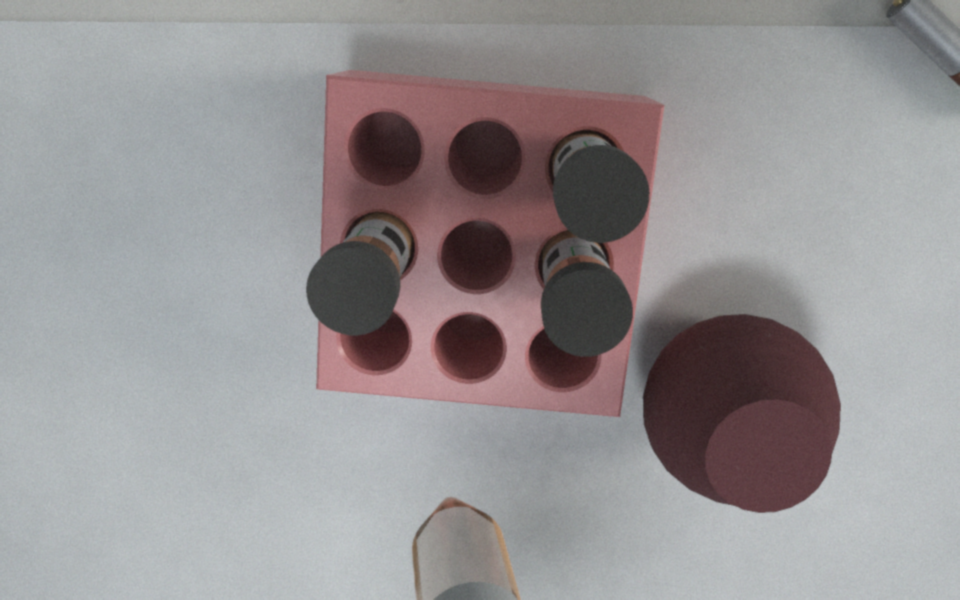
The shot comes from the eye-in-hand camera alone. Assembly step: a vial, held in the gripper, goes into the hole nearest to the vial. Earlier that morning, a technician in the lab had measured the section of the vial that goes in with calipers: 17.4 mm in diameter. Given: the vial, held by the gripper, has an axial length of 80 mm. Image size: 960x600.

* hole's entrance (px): [468, 348]
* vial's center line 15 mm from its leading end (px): [457, 546]
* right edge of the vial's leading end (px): [461, 506]
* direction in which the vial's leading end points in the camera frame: [-0.12, -0.28, 0.95]
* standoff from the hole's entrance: 78.1 mm
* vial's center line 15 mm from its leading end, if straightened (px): [445, 547]
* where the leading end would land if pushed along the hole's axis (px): [468, 367]
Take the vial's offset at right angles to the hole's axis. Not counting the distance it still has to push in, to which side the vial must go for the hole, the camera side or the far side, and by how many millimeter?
To the camera side, 5.8 mm.
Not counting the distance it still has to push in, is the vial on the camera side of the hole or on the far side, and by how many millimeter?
On the far side, 5.8 mm.
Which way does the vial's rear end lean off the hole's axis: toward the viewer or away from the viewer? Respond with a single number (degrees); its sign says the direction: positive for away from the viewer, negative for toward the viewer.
-2
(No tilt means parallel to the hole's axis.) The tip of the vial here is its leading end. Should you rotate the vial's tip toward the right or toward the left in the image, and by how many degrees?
Toward the right, 9°
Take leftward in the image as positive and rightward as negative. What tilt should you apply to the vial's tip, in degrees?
-9°
